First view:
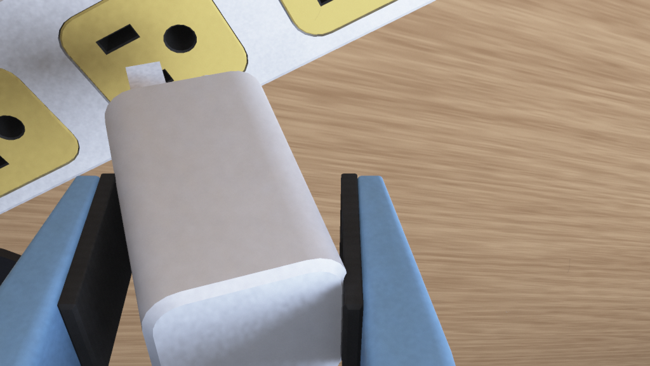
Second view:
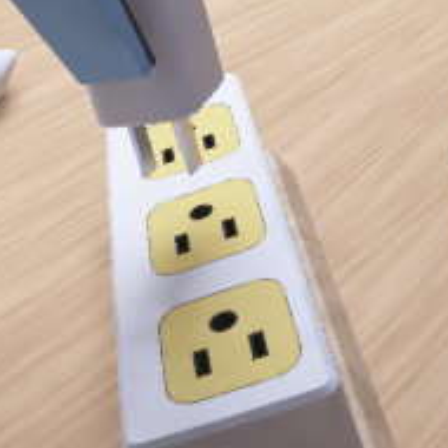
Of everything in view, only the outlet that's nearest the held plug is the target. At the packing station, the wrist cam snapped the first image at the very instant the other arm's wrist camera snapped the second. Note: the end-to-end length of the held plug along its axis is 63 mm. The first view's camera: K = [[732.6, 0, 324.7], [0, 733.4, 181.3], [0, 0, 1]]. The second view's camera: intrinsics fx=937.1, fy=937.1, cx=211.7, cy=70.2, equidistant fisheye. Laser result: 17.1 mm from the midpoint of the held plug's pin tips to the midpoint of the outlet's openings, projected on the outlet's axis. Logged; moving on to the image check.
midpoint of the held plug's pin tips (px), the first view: (175, 89)
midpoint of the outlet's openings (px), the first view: (156, 51)
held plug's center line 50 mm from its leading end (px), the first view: (233, 279)
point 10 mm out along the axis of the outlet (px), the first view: (155, 78)
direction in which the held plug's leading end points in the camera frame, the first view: [-0.31, -0.64, 0.70]
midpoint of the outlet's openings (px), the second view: (203, 224)
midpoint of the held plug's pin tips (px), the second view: (181, 162)
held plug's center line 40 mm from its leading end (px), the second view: (136, 14)
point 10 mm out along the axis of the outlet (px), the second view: (191, 194)
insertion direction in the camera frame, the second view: [0.31, 0.84, 0.44]
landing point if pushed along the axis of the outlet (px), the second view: (202, 214)
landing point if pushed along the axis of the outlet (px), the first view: (174, 42)
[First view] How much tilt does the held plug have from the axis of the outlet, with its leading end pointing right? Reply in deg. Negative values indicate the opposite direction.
-9
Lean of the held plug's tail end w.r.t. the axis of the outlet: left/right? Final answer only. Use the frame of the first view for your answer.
right
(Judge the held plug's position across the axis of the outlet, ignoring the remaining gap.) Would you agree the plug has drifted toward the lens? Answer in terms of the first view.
Yes
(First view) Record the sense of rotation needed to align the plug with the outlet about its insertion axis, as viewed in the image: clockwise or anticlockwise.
anticlockwise
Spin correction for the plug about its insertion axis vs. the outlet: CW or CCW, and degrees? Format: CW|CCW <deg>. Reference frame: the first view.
CCW 25
